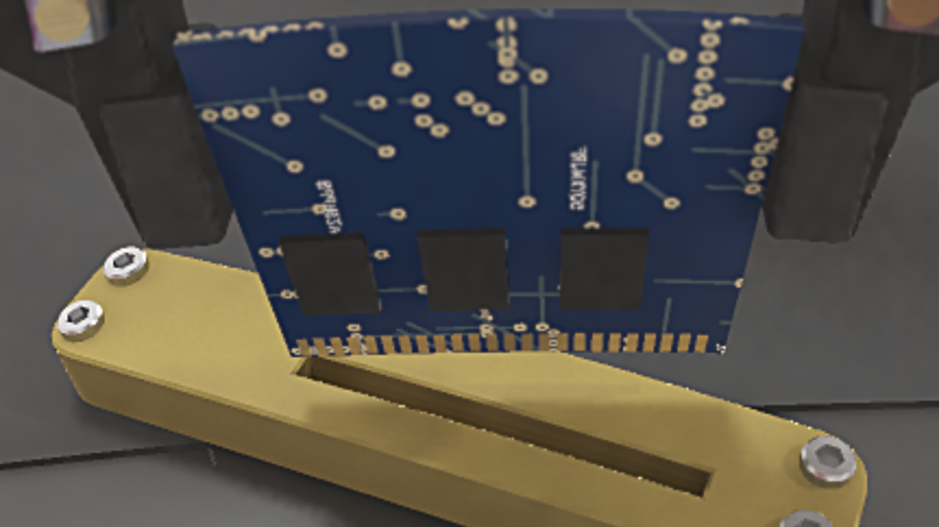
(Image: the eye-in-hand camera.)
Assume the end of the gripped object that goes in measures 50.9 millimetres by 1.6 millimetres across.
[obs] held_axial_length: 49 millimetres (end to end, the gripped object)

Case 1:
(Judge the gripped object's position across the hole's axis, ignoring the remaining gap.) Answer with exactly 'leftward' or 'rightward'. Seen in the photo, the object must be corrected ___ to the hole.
leftward

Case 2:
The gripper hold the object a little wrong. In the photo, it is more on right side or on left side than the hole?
Right side

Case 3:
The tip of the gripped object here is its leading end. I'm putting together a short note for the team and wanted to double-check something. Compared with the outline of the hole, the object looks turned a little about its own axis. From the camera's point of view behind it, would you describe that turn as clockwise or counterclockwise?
Counterclockwise

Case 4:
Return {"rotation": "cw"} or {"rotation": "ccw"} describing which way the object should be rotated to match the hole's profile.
{"rotation": "cw"}

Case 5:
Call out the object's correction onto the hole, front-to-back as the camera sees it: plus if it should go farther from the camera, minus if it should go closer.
-5 mm

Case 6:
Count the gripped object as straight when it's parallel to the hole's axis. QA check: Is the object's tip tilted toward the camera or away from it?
The tip is tilted 9° away from the camera.
